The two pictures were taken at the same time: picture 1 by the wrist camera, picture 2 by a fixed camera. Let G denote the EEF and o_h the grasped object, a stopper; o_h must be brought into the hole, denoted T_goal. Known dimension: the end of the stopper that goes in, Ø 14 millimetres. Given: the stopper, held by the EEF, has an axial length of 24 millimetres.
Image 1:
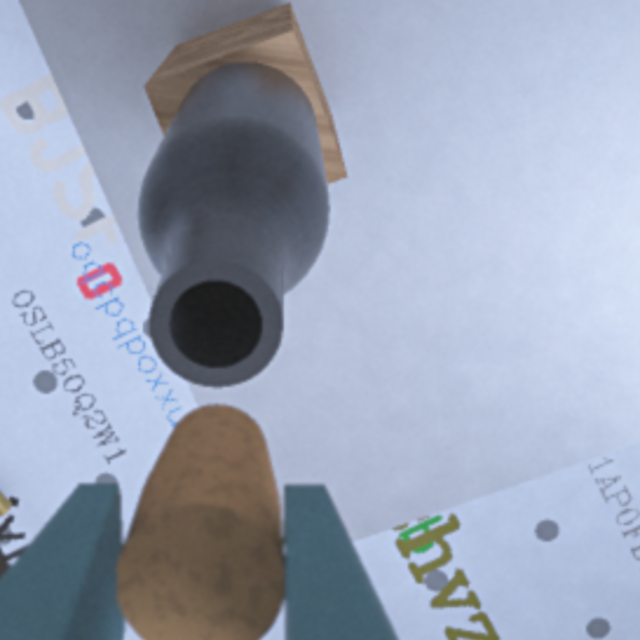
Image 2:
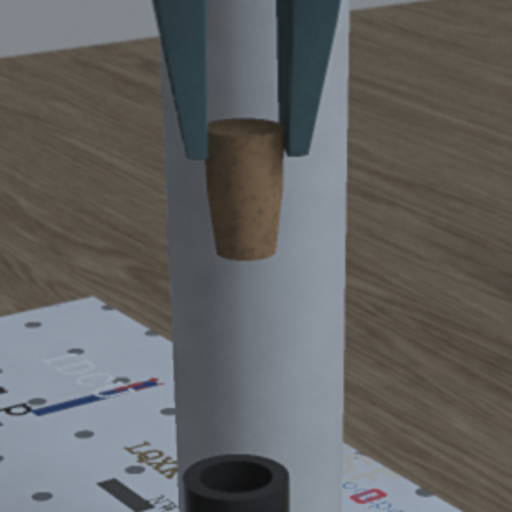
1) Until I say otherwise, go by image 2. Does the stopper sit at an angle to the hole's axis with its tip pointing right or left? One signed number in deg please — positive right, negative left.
0

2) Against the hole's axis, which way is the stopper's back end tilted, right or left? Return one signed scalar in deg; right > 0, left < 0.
0

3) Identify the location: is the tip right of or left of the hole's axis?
right

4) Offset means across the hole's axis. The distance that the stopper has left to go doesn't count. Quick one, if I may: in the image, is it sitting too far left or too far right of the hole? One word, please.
right

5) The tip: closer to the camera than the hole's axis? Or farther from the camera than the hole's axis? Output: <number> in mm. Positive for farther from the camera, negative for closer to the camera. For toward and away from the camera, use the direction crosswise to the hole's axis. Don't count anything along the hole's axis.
4.5

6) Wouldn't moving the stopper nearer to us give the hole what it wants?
Yes

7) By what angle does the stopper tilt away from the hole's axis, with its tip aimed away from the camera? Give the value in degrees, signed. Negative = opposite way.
-3
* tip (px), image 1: (217, 451)
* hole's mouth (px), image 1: (215, 324)
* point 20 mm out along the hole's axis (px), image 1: (206, 384)
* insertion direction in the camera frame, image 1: [0.02, -0.18, 0.98]
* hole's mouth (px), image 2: (236, 476)
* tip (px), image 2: (246, 252)
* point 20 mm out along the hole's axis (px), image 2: (234, 382)
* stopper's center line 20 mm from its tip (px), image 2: (244, 146)
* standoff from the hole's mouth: 44.5 mm
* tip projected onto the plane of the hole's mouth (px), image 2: (249, 466)
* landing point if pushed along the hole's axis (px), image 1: (235, 298)
